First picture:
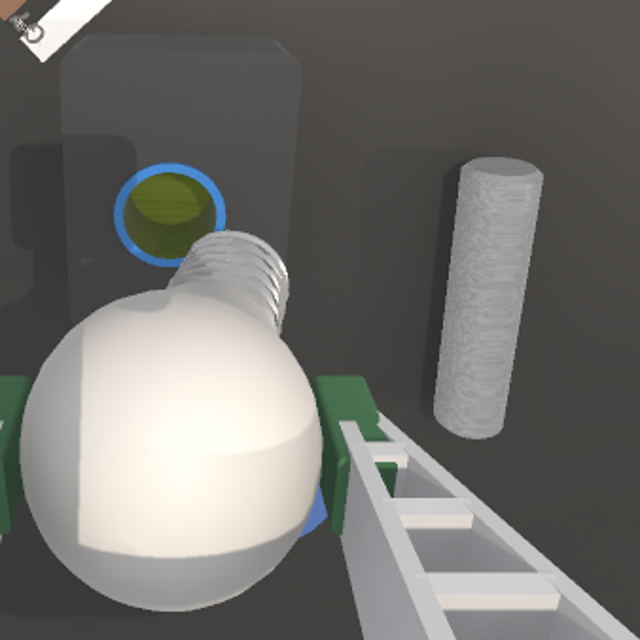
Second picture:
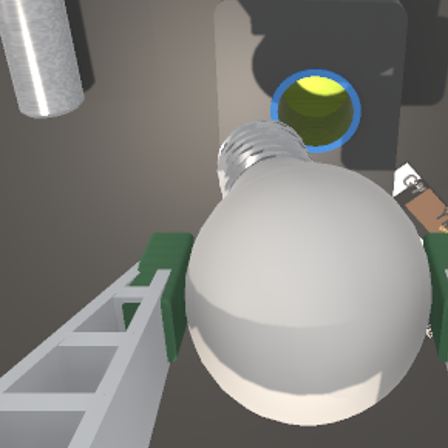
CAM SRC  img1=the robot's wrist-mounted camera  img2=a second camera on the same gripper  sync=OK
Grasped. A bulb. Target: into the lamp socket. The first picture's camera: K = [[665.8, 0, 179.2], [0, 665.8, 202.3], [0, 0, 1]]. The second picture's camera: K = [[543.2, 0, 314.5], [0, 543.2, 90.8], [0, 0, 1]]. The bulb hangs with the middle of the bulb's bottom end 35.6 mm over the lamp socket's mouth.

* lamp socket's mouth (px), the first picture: [169, 216]
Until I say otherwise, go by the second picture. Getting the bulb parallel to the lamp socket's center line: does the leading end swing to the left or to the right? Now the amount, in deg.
right, 15°
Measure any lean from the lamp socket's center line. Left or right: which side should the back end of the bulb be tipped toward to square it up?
Left
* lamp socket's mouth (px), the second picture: [315, 112]
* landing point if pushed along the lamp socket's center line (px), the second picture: [270, 109]
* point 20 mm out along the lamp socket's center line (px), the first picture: [168, 246]
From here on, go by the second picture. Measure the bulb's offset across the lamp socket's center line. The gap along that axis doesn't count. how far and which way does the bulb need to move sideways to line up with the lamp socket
16 mm right
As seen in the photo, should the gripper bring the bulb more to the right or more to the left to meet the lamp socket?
It should bring it more to the right.
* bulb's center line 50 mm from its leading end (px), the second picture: [302, 266]
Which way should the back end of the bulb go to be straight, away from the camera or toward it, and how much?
Away from the camera, 2 degrees.
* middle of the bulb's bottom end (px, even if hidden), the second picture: [260, 158]
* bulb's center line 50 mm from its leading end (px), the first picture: [180, 416]
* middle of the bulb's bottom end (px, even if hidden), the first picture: [235, 278]
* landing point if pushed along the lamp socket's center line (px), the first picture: [225, 220]
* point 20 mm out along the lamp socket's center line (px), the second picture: [315, 137]
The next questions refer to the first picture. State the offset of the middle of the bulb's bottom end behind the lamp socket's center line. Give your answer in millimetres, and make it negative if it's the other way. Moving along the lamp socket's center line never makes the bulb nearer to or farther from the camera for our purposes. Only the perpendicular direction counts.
2
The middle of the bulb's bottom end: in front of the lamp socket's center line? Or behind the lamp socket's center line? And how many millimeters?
behind, 2 mm
